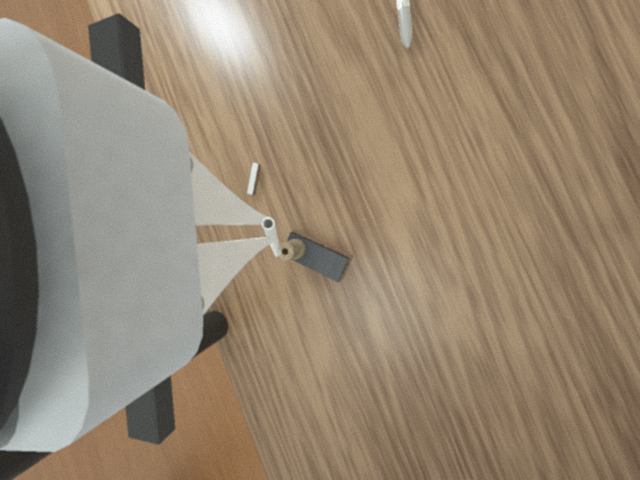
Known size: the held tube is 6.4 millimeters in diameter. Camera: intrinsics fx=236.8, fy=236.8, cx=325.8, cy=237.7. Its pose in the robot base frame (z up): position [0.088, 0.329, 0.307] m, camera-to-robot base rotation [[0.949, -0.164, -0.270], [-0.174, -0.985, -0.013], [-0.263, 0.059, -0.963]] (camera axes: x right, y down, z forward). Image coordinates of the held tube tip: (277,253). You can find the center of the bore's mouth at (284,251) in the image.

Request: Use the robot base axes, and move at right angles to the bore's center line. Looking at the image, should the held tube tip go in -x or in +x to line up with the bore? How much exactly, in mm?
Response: 1.1 mm -x
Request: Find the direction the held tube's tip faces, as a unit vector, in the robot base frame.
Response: [-0.45, -0.16, -0.88]
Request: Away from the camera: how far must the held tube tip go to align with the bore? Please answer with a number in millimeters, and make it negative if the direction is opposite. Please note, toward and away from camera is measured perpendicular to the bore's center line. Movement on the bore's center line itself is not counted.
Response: 1.1
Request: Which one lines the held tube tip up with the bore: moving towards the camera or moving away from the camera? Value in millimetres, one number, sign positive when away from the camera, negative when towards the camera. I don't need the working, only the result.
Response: 1.1
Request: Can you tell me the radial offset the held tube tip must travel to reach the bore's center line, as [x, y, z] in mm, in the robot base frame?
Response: [-1.1, -0.2, 0.0]
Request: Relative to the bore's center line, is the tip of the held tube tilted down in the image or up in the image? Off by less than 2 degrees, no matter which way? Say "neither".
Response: down
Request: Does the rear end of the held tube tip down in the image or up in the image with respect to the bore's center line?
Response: up
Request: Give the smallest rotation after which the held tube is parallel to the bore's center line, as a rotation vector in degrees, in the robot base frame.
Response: [9, -27, 0]
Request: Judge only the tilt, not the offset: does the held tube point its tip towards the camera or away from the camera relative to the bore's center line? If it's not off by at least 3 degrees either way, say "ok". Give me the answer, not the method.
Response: away
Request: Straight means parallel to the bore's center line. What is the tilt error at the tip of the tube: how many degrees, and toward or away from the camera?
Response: 27° away from the camera
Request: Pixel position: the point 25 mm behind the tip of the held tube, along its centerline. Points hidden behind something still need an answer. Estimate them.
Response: (276,250)
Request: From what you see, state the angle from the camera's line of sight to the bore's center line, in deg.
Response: 26
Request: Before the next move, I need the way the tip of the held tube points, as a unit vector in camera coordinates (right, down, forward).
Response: [-0.16, 0.18, 0.97]
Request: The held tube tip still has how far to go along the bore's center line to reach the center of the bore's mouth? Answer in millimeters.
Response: Can't tell exactly from this far: about 16 to 44 mm. A closer look would settle it.
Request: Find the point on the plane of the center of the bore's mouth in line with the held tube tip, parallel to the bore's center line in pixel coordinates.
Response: (285,251)
